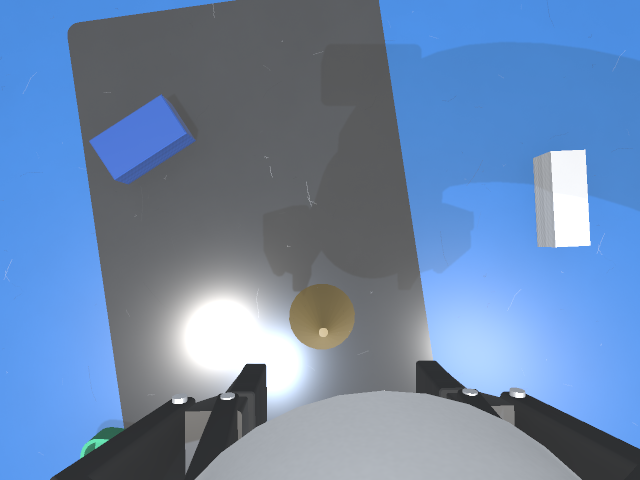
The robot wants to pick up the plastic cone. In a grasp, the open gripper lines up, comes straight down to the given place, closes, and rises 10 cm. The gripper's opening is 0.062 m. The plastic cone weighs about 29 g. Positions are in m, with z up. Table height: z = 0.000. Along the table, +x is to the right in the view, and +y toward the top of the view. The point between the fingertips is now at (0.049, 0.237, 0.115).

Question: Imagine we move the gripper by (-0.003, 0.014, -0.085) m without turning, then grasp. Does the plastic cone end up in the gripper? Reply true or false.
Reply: true

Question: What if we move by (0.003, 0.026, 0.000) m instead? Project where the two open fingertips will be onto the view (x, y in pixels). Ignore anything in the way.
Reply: (275, 330) and (424, 328)

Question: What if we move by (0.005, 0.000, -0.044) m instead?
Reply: (286, 360) and (402, 358)

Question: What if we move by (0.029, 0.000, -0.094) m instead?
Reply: (329, 336) and (422, 335)

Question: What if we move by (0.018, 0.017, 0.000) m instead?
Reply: (310, 351) and (459, 348)

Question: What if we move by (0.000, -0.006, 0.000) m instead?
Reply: (266, 407) and (415, 405)

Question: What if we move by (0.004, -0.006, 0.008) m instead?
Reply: (274, 415) and (430, 412)
